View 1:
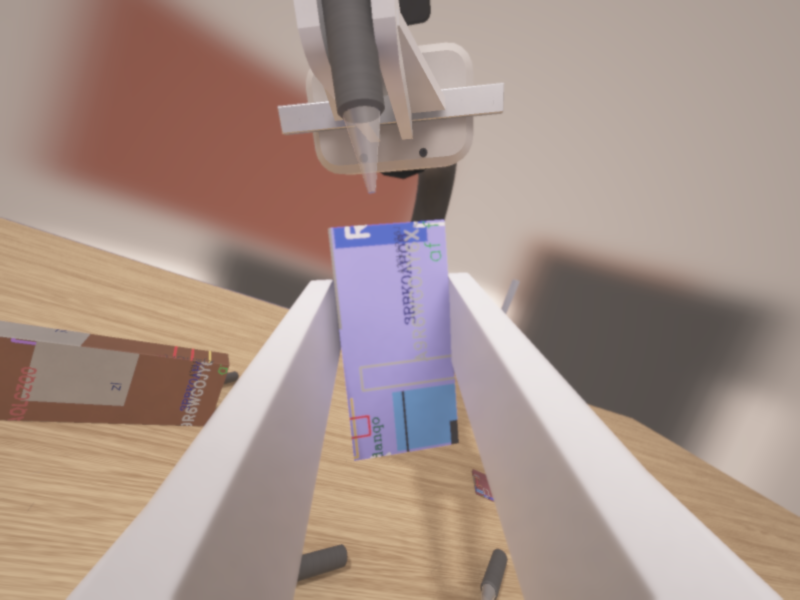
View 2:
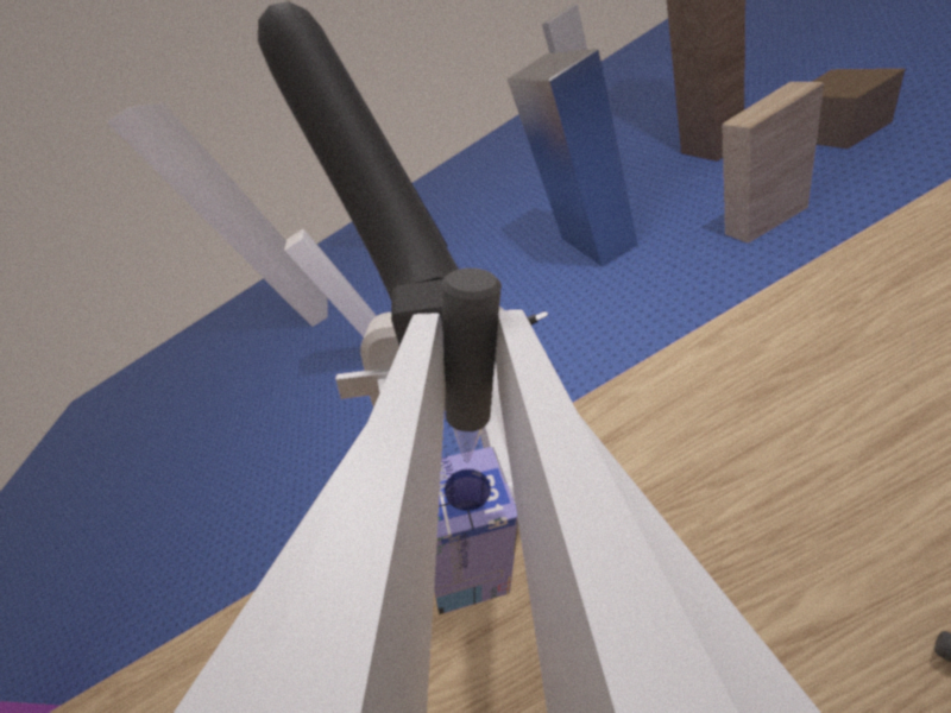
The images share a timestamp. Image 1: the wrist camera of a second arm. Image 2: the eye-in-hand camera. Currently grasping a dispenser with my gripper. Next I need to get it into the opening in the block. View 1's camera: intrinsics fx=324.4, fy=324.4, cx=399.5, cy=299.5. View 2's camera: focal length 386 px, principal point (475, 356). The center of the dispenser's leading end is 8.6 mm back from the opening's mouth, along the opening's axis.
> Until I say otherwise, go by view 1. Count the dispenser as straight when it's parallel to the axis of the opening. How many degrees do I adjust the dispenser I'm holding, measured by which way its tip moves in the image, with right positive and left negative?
-2°
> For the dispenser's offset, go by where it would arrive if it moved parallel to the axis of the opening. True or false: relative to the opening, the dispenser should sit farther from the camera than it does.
True
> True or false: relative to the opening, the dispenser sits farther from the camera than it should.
False
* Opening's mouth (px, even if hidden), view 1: (377, 229)
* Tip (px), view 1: (371, 192)
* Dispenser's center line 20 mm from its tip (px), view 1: (360, 103)
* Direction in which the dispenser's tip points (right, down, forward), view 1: [0.12, 0.98, 0.13]
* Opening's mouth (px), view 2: (467, 488)
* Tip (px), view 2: (466, 460)
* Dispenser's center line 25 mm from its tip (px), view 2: (468, 395)
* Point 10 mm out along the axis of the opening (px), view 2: (466, 467)
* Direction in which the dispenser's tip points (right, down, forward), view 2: [-0.03, 0.78, 0.63]
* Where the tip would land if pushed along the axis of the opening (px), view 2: (467, 478)
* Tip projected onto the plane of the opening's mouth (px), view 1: (375, 228)
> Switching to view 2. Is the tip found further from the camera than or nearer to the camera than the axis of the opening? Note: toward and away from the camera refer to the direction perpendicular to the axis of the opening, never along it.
Further
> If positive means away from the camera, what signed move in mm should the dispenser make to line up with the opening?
-3.3 mm
